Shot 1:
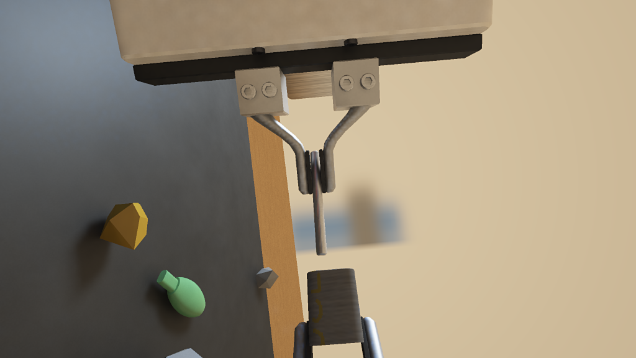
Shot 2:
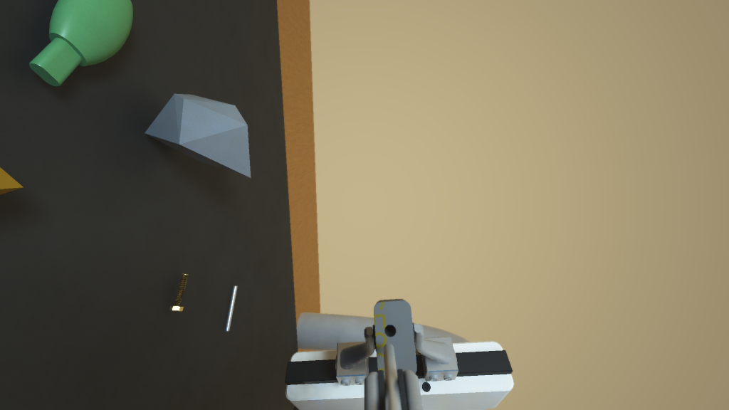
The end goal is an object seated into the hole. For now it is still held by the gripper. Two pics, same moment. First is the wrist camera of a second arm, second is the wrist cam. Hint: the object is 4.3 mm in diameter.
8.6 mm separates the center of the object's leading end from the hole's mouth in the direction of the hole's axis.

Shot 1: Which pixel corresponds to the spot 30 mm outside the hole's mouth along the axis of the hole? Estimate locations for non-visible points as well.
(321, 212)
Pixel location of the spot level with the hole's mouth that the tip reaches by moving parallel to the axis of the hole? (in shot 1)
(323, 277)
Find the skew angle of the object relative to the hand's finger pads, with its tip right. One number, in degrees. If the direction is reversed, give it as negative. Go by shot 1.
0
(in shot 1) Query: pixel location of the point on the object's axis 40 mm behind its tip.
(315, 164)
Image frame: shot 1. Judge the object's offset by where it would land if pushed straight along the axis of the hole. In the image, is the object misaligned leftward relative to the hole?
Yes
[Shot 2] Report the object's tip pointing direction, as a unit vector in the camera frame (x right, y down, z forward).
[0.05, 0.09, 0.99]
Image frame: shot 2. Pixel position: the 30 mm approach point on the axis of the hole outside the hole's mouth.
(391, 343)
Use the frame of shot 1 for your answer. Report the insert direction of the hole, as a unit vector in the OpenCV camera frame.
[0.06, 0.84, -0.54]
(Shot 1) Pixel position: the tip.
(321, 255)
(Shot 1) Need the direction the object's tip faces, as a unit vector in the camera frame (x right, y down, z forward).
[0.07, 0.93, -0.37]
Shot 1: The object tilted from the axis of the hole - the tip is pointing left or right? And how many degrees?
0°
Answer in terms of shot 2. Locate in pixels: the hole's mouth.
(390, 330)
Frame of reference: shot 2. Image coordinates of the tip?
(388, 348)
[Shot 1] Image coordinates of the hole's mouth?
(327, 280)
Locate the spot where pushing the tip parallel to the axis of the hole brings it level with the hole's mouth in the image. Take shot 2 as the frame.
(388, 344)
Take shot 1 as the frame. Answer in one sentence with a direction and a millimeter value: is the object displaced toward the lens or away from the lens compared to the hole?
It is displaced 5.4 mm toward the lens.
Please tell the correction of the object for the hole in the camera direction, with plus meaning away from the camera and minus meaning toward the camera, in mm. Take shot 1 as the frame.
+5.4 mm
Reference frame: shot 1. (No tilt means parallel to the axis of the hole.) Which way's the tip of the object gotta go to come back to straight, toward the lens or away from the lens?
Toward
